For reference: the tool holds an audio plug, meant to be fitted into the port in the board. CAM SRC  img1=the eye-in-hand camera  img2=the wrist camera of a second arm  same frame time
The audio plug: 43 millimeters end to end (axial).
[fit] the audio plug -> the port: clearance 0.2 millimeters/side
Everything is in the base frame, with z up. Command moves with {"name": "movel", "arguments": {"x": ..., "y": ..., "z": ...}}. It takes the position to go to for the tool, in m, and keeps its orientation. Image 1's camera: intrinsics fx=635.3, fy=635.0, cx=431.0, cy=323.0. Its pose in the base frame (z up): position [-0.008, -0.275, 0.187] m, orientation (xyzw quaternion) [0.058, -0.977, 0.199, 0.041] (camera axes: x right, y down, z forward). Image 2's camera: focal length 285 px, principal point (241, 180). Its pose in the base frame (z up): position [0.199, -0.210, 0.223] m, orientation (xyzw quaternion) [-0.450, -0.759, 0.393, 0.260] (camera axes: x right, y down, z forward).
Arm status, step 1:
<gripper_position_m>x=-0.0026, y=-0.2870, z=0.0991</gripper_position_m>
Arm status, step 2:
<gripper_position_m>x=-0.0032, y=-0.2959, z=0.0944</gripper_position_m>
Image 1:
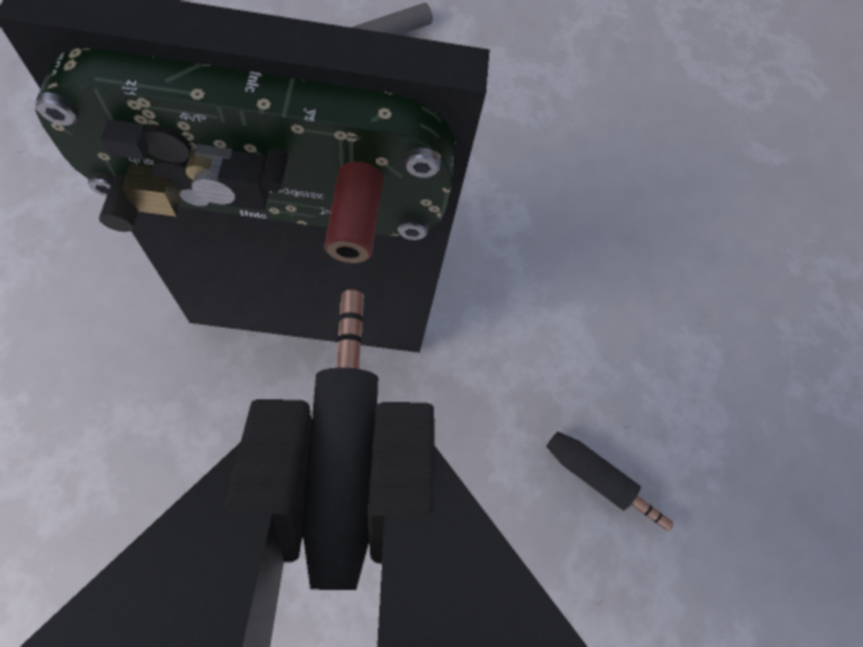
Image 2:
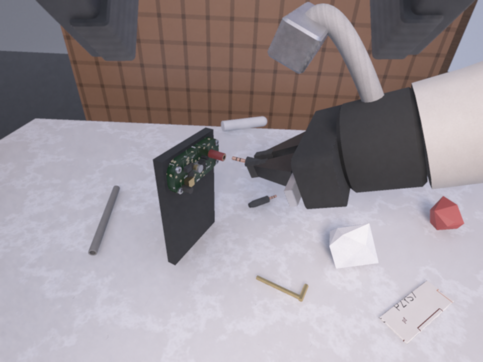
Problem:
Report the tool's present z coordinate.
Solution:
0.0944

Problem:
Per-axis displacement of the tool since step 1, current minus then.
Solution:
x=-0.0006, y=-0.0089, z=-0.0047
